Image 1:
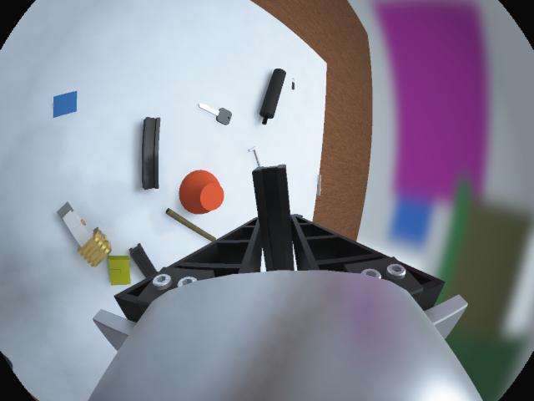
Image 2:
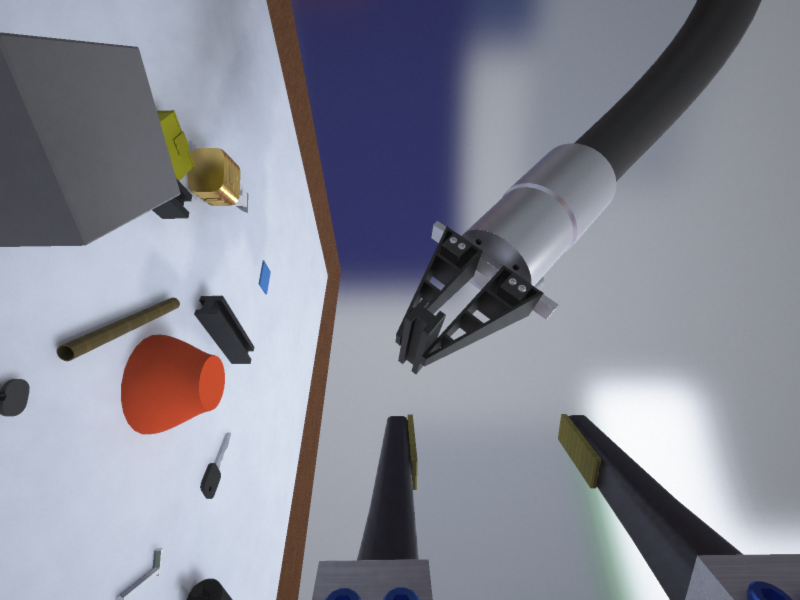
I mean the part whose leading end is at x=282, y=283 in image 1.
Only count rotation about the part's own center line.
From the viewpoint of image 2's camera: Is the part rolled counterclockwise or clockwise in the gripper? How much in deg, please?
4.1° counterclockwise
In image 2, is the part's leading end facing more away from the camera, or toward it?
Toward
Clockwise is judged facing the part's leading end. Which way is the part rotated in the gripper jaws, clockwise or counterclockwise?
Counterclockwise
